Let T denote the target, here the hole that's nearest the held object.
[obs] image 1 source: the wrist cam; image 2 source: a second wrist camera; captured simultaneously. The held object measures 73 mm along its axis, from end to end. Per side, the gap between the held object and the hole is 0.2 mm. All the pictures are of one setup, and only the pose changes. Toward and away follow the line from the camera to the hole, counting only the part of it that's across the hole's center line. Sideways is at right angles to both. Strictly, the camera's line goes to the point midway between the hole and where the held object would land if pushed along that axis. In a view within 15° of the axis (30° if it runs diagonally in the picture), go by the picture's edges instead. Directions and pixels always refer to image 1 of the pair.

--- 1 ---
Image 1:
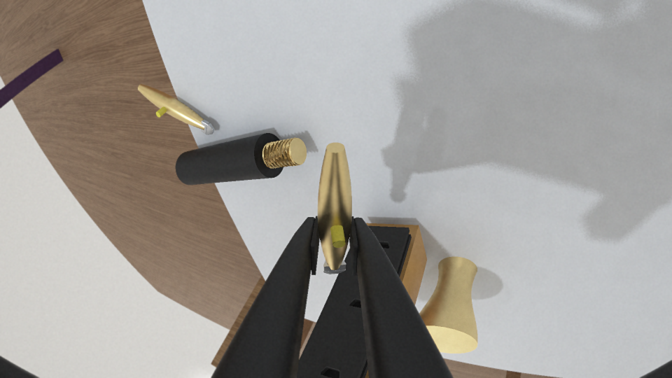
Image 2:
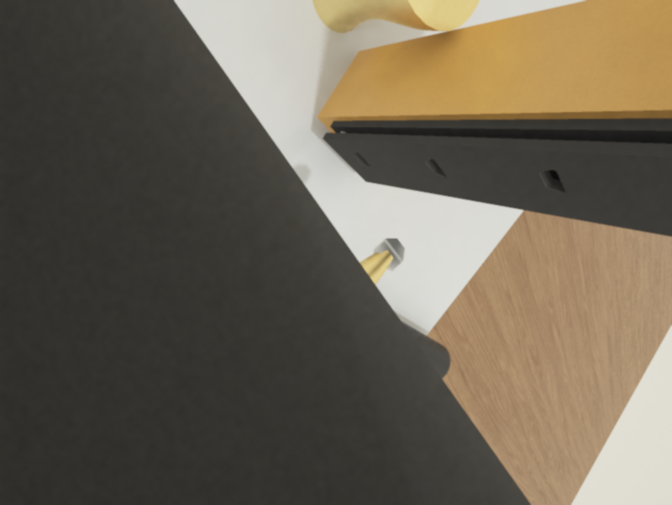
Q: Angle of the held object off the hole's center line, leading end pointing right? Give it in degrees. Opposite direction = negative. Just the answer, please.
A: -16
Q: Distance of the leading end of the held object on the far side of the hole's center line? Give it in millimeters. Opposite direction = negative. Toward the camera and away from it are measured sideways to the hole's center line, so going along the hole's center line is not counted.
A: +2.7
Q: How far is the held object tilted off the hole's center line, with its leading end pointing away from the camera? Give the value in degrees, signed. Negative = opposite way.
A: +15
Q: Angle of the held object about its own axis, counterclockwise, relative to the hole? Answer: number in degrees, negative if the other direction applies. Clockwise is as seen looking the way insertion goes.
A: +29

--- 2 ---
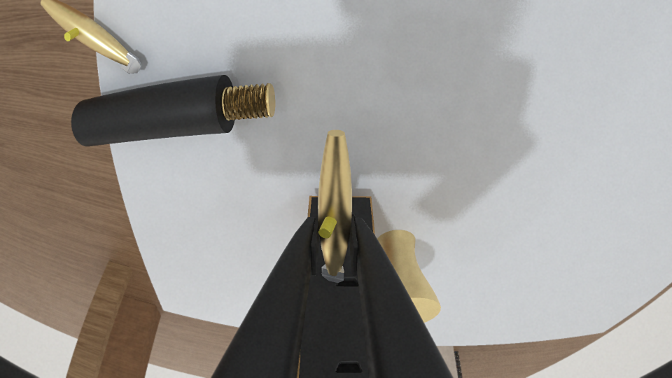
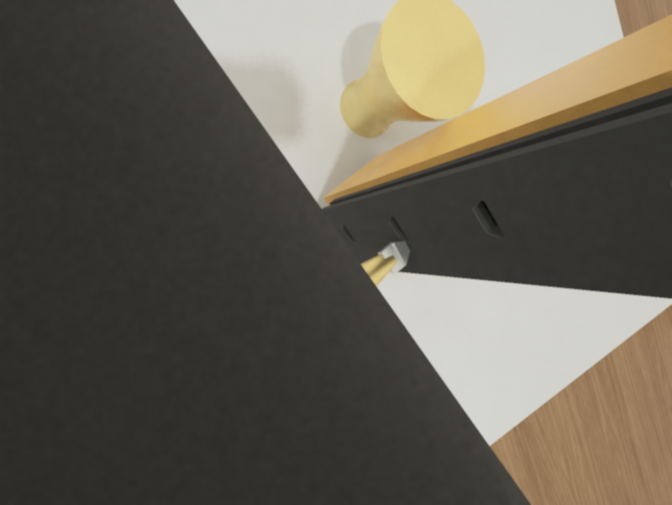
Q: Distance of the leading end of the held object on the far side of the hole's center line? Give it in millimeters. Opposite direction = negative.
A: +0.3
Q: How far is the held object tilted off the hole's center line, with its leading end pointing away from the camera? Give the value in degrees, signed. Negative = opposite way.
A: -8
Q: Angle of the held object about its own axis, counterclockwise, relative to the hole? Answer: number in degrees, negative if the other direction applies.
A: -16

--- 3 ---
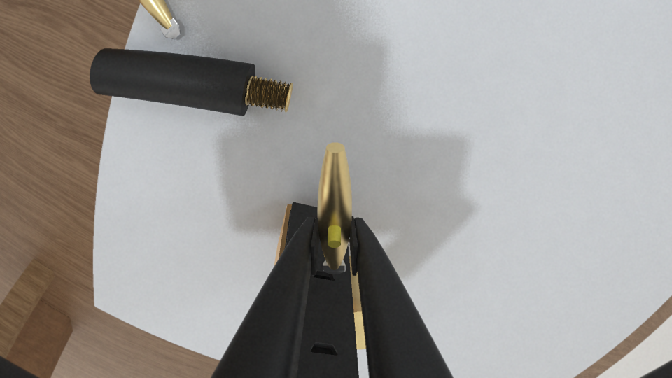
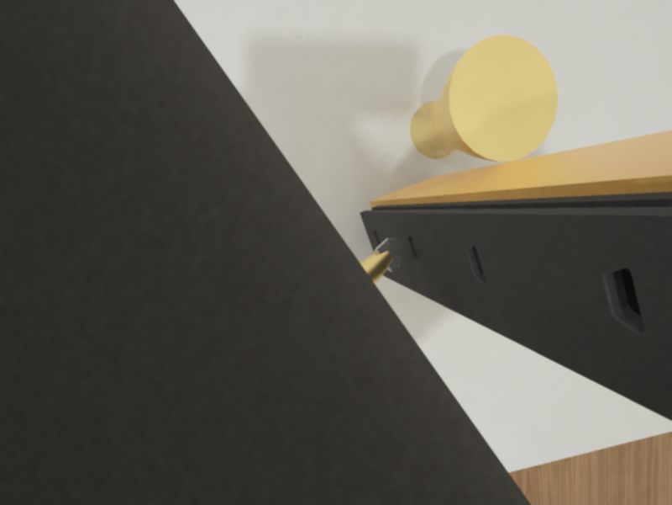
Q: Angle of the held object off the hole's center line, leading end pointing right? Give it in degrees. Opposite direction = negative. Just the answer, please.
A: +11
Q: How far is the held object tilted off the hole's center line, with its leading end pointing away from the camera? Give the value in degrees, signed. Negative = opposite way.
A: +17
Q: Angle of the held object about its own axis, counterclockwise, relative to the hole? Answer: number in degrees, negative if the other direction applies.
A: 0

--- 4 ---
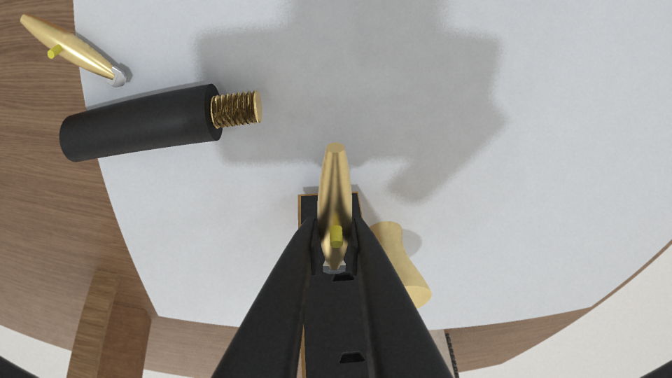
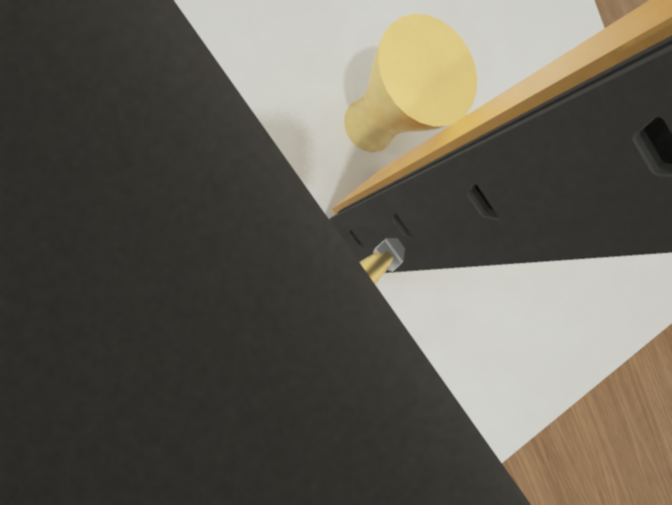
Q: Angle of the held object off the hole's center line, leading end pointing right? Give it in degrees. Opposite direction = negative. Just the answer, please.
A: 0
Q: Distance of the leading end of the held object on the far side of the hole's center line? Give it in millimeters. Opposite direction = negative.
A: -0.4
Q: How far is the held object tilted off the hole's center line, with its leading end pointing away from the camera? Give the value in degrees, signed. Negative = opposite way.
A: 0
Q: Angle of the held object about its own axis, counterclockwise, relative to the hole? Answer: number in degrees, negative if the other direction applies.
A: -1

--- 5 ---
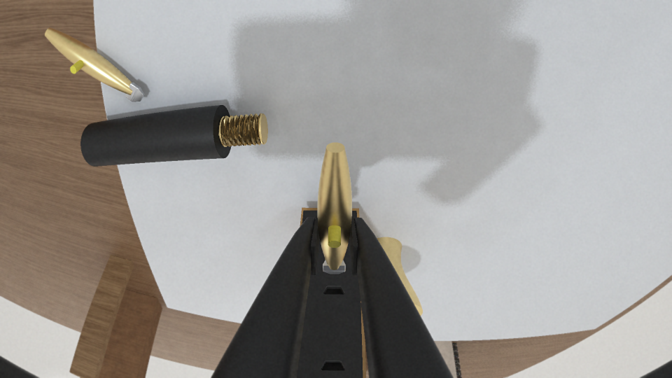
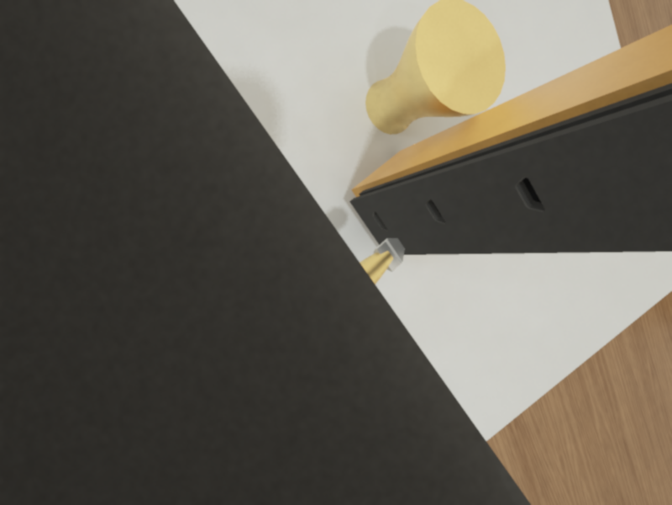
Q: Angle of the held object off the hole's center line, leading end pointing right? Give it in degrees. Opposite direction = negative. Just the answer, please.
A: 0
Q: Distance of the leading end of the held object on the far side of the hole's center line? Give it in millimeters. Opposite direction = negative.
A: 0.0
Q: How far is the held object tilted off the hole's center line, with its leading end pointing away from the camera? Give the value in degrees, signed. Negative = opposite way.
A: 0
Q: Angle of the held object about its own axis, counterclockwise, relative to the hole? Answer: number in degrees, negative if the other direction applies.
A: 0
